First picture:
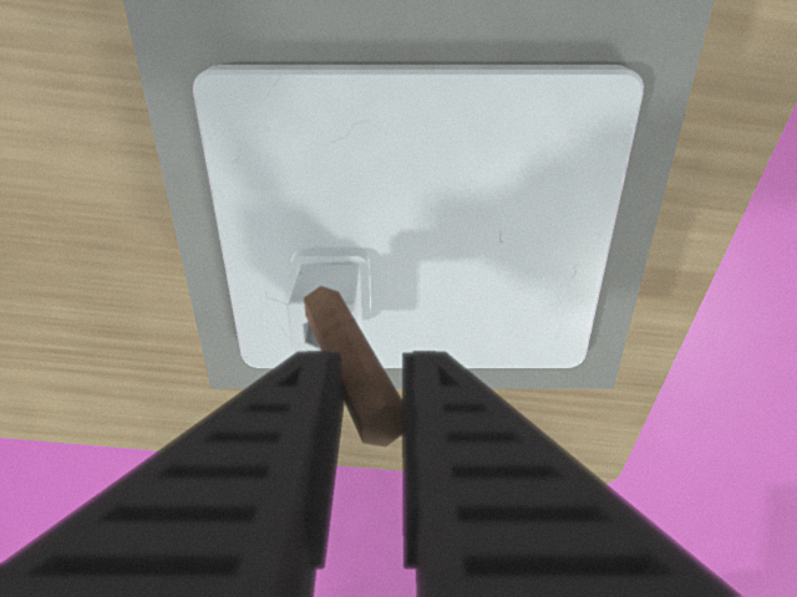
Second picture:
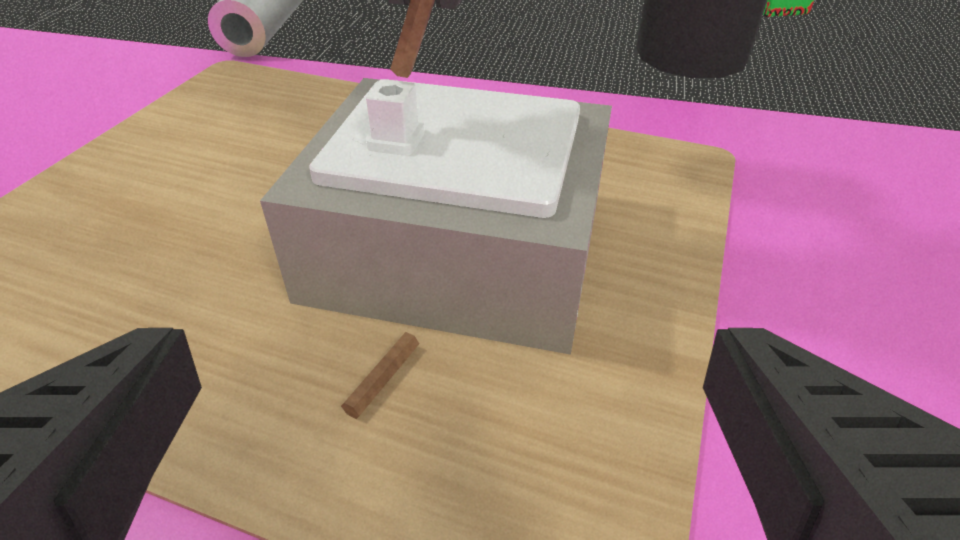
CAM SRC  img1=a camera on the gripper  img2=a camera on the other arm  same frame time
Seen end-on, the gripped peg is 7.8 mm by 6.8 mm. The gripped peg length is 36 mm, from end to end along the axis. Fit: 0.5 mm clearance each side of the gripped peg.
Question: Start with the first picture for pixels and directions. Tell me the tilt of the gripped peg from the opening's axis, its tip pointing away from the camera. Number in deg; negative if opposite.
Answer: 6
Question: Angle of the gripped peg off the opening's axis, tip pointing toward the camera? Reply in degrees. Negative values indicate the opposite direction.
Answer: -6
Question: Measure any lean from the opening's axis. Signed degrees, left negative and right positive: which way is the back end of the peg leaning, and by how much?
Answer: +20°
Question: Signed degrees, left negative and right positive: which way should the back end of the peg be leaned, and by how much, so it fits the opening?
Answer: -20°
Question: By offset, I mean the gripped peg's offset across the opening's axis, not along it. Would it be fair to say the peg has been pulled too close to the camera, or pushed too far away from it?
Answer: pulled
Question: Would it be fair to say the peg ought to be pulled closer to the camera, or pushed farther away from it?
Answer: pushed
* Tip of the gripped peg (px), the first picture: (322, 303)
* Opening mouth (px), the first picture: (323, 333)
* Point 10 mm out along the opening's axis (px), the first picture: (316, 364)
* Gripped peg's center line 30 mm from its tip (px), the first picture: (372, 401)
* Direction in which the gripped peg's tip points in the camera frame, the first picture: [-0.36, -0.48, 0.80]
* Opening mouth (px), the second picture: (391, 90)
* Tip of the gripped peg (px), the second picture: (400, 71)
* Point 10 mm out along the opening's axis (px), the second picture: (388, 62)
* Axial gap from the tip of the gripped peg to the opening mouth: 0.003 m
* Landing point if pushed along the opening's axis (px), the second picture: (401, 79)
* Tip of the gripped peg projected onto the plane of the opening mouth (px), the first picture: (323, 295)
